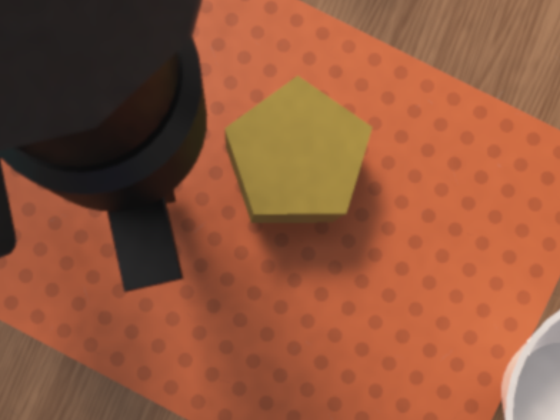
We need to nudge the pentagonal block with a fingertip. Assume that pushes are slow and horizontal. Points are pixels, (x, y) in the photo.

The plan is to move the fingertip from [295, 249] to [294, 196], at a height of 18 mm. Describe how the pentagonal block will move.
It slides along with almost no turn.
